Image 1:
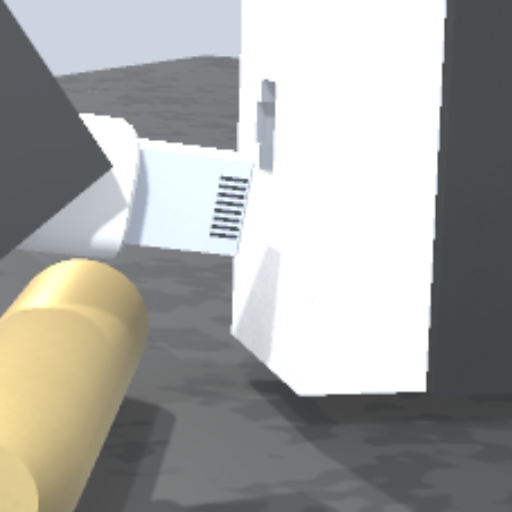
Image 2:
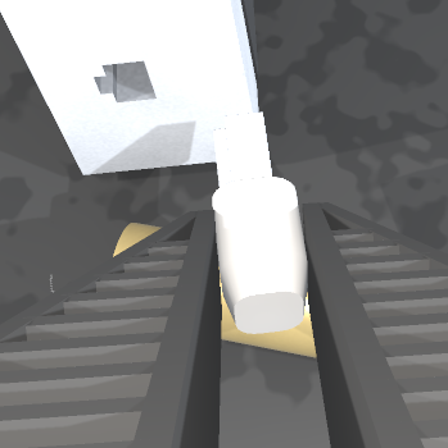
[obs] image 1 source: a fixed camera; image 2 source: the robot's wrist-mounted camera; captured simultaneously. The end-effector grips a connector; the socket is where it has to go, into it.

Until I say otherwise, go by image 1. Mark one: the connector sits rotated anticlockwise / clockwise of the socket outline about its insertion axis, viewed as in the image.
clockwise
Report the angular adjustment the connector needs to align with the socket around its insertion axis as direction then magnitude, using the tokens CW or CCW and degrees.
CCW 4
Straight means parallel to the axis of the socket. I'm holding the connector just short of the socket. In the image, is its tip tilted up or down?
Down
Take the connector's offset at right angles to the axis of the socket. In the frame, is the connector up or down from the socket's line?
It's down from the line in the frame.
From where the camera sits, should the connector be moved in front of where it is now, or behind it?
behind
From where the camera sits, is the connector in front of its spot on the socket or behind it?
in front
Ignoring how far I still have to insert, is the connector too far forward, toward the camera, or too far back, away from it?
It's too far forward.
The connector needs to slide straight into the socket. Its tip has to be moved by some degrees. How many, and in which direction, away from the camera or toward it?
5 degrees, toward the camera.
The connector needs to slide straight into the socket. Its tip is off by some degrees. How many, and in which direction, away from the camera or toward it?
5 degrees, away from the camera.
